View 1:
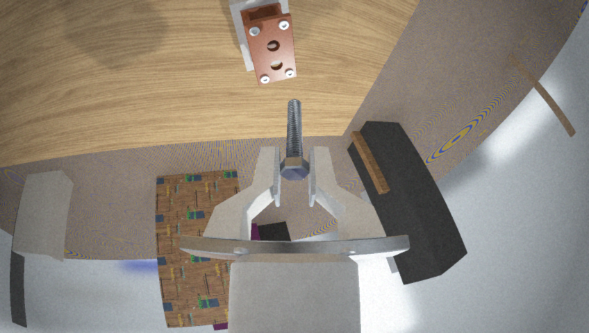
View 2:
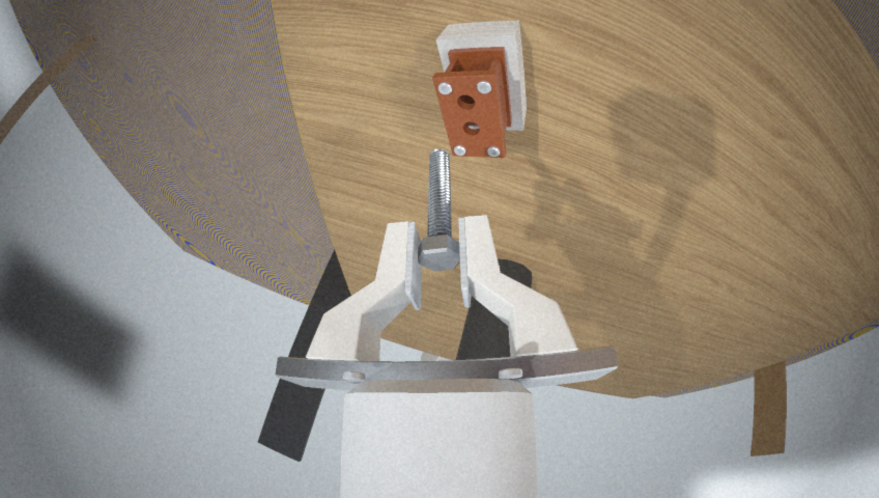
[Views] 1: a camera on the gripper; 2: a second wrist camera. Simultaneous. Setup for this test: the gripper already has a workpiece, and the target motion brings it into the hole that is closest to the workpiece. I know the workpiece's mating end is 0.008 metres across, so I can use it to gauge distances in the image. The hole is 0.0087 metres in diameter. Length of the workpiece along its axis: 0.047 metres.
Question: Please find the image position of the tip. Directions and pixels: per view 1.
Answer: (294, 103)
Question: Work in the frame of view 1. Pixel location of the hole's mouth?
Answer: (276, 65)
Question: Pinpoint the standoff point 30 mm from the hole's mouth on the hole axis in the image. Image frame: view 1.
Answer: (287, 90)
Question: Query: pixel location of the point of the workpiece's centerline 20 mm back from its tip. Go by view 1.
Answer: (294, 129)
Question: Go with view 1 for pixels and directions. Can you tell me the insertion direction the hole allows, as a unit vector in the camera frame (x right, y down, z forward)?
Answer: [-0.27, -0.82, 0.50]
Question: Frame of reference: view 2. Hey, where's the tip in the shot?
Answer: (439, 155)
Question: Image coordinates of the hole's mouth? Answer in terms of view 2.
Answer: (466, 102)
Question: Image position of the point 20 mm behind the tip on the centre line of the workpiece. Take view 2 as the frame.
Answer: (439, 194)
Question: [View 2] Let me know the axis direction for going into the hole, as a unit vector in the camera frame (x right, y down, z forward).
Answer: [0.26, -0.83, 0.48]
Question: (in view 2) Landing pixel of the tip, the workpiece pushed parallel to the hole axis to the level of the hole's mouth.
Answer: (462, 99)
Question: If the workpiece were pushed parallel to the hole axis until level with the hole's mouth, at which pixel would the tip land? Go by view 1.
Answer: (278, 66)
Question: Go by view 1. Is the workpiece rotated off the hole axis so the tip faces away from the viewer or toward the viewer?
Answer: Away
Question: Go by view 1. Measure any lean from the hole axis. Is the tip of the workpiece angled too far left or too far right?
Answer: Too far right
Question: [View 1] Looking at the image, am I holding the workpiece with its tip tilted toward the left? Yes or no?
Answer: No
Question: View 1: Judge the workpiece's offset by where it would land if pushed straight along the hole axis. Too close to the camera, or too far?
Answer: Too far.
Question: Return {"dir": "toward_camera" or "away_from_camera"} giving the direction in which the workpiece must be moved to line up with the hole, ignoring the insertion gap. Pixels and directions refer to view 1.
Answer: {"dir": "toward_camera"}
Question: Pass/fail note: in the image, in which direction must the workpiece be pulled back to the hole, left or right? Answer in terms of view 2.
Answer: Right
